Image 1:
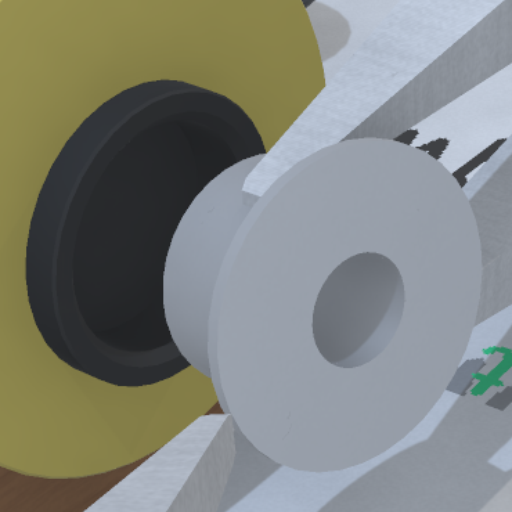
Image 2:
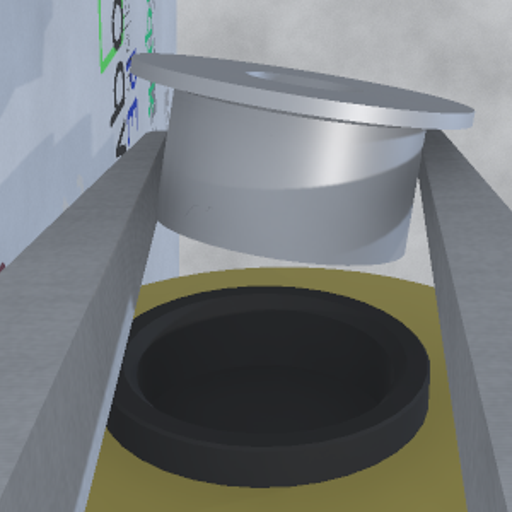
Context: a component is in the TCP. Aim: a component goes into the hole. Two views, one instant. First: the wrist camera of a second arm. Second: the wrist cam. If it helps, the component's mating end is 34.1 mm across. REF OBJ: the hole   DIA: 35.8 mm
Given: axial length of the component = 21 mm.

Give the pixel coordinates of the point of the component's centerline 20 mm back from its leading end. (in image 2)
x=304, y=85
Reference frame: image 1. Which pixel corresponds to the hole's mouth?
x=172, y=241
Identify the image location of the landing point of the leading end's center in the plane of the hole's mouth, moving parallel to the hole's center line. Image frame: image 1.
x=168, y=233
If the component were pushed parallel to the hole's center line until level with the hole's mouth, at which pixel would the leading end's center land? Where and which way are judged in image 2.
x=278, y=353
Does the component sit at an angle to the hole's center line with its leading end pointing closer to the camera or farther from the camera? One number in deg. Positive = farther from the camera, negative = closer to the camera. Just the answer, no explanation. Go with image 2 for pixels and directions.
-11
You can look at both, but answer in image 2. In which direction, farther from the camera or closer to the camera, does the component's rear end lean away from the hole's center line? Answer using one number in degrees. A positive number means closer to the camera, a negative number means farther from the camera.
-11
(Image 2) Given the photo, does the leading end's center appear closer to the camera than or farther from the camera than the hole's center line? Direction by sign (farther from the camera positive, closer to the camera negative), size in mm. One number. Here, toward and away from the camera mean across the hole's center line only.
0.6
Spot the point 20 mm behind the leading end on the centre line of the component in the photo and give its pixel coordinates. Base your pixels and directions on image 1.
x=357, y=309
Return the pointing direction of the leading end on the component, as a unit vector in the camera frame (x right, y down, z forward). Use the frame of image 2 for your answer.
[-0.16, 0.98, 0.09]
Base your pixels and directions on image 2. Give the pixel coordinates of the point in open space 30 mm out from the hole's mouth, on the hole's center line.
x=269, y=151
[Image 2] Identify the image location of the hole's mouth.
x=266, y=355
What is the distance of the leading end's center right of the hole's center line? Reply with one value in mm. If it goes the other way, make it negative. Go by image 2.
1.7
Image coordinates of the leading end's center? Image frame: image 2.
x=280, y=230
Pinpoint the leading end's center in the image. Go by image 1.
x=265, y=270
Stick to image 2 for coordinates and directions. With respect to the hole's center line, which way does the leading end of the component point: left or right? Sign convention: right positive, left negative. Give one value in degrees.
-8
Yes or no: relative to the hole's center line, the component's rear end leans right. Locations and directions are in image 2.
Yes
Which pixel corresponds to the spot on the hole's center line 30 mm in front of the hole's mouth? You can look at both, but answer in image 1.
x=333, y=303
